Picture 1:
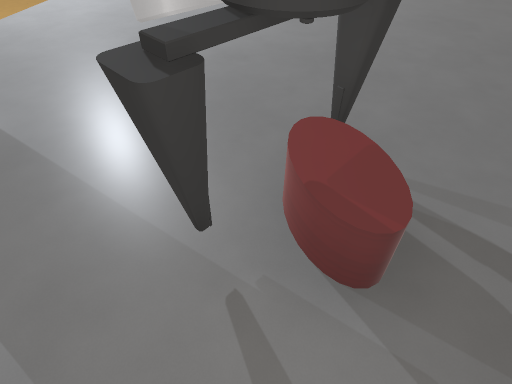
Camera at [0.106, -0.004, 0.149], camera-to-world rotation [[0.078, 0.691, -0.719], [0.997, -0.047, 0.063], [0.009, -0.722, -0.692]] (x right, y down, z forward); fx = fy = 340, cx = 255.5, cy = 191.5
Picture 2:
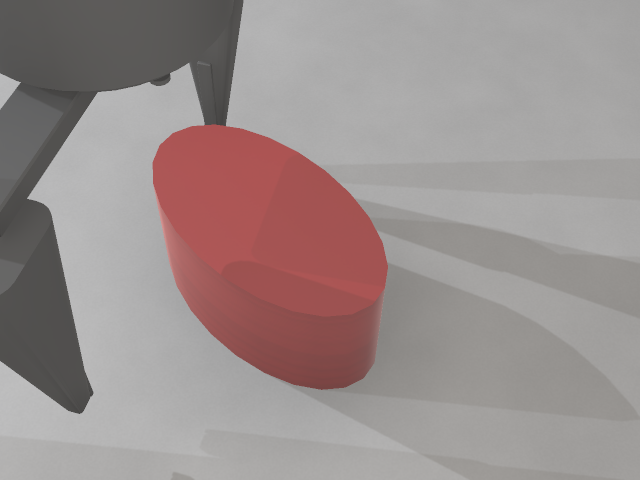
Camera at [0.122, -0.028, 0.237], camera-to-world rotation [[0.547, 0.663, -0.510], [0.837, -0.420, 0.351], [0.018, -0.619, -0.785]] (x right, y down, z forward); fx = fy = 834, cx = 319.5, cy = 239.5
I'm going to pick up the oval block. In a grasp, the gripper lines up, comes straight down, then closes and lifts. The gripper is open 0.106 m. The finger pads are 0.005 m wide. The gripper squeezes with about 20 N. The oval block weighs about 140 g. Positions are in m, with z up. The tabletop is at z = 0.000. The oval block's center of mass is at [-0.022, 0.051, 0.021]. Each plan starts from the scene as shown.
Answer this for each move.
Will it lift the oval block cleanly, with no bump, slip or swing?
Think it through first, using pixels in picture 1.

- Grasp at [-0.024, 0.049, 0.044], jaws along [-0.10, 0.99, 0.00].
Open fingertips: [235, 170] and [436, 147]
Their height above the table: 0.044 m
Way in: clear.
Between the pads: nothing. They close 0.002 m short of it.
Answer: No

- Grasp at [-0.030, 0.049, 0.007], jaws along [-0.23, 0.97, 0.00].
Open fingertips: [238, 222] and [402, 184]
Their height above the table: 0.007 m
Way in: clear.
The fingers overlap it by 0.035 m from their tips.
Width at the pads: 0.049 m
Once gripped, the pads press on it about 5° from head-on.
Weight: about 140 g
Center of mass: [336, 194], 0.008 m horizontally from the middle of where it's gripped
The pads can hold that.
Answer: Yes

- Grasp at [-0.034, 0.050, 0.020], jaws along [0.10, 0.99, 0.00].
Open fingertips: [236, 178] and [423, 182]
Their height above the table: 0.020 m
Way in: clear.
The fingers overlap it by 0.022 m from their tips.
Width at the pads: 0.050 m
Once gripped, the pads press on it about 10° from head-on.
Weight: about 140 g
Center of mass: [336, 194], 0.012 m horizontally from the middle of where it's gripped
The pads can hold that.
Answer: Yes

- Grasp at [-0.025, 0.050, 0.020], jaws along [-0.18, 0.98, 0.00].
Open fingertips: [240, 210] and [418, 177]
Their height above the table: 0.020 m
Way in: clear.
The fingers overlap it by 0.022 m from their tips.
Width at the pads: 0.050 m
Once gripped, the pads press on it about 5° from head-on.
Weight: about 140 g
Center of mass: [336, 194], 0.002 m horizontally from the middle of where it's gripped
The pads can hold that.
Answer: Yes

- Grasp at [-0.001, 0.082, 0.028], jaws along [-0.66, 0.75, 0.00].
Open fingertips: [351, 278] and [454, 162]
Their height above the table: 0.028 m
Way in: clear.
The fingers overlap it by 0.014 m from their tips.
They meet a corner or a slope.
That's too steep for friction to hold.
Answer: No

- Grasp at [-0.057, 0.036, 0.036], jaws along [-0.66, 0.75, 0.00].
Open fingertips: [233, 179] and [350, 104]
Their height above the table: 0.036 m
Way in: clear.
The fingers overlap it by 0.007 m from their tips.
They meet a corner or a slope.
That's too steep for friction to hold.
Answer: No

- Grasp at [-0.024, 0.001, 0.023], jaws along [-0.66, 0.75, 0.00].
Open fingertips: [160, 253] and [306, 152]
Their height above the table: 0.023 m
Way in: a finger hits the oval block at [313, 126].
Answer: No

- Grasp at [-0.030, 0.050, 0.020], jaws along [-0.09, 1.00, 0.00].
Open fingertips: [237, 196] and [418, 175]
Their height above the table: 0.020 m
Way in: clear.
The fingers overlap it by 0.022 m from their tips.
Width at the pads: 0.049 m
Once gripped, the pads press on it about 5° from head-on.
Weight: about 140 g
Center of mass: [336, 194], 0.008 m horizontally from the middle of where it's gripped
The pads can hold that.
Answer: Yes
